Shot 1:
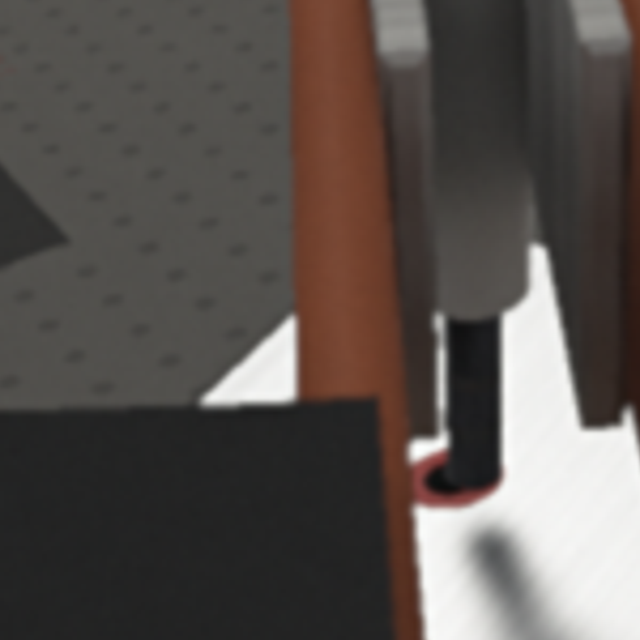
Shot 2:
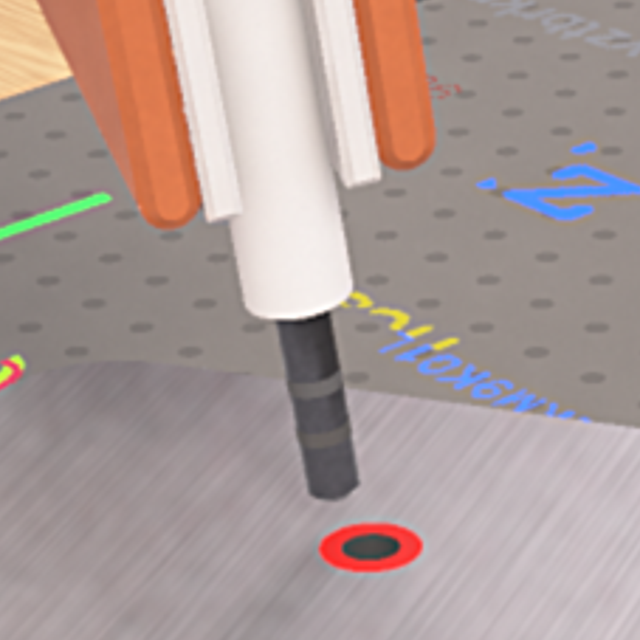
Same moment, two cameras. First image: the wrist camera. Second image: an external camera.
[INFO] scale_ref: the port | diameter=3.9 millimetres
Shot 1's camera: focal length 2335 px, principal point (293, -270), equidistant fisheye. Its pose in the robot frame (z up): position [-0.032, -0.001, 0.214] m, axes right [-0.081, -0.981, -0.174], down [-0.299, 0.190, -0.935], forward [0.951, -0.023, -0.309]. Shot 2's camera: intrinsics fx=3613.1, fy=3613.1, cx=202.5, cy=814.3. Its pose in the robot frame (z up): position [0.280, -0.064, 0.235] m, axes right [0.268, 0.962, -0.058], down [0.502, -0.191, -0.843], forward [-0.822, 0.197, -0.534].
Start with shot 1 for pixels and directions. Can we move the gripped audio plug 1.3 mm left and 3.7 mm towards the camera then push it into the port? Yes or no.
No. That move goes the wrong way. Tilt the gripped audio plug's tail end 7 deg left, pivoting on its tip. Move the gripped audio plug 1.3 mm left and 3.7 mm away from the camera. Then guide it straight in.
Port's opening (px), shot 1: (453, 478)
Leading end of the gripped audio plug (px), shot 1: (475, 479)
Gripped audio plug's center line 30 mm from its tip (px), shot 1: (465, 38)
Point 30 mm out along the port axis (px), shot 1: (377, 54)
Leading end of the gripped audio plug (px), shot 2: (335, 492)
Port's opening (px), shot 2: (371, 547)
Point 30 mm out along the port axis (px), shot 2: (354, 97)
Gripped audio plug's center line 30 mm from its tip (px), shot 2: (254, 50)
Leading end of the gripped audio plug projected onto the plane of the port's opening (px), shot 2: (336, 525)
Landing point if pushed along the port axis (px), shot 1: (480, 509)

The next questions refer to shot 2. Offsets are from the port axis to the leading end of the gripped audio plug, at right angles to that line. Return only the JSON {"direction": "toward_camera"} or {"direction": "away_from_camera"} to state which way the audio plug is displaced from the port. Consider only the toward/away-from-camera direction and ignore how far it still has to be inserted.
{"direction": "away_from_camera"}

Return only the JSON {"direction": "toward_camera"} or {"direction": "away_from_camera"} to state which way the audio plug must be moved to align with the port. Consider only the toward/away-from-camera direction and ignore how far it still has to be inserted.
{"direction": "toward_camera"}

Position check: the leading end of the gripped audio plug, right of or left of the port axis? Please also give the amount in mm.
Left, 2.1 mm

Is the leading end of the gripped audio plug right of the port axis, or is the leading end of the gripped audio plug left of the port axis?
Left
